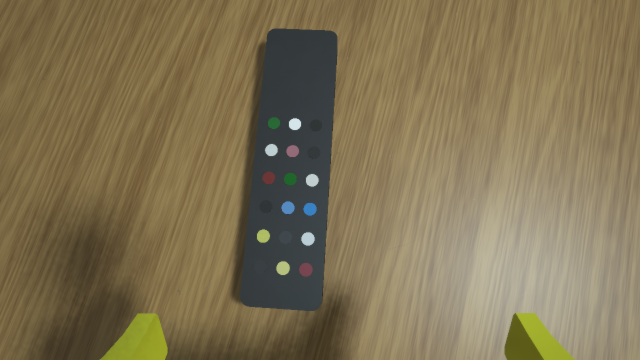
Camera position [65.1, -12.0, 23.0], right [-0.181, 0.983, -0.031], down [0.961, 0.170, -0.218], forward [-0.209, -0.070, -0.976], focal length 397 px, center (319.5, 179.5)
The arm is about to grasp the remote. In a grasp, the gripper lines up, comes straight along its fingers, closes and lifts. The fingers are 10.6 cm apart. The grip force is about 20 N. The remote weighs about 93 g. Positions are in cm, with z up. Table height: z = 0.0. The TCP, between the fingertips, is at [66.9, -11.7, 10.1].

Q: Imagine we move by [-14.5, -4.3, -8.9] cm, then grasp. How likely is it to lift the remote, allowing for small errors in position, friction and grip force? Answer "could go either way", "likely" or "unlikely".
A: likely

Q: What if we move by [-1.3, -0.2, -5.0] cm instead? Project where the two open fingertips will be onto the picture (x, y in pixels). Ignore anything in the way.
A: [214, 283] and [456, 282]

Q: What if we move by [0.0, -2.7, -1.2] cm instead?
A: [101, 311] and [412, 310]

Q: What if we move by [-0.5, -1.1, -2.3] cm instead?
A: [164, 302] and [452, 302]

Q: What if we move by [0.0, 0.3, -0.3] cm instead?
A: [176, 332] and [514, 332]
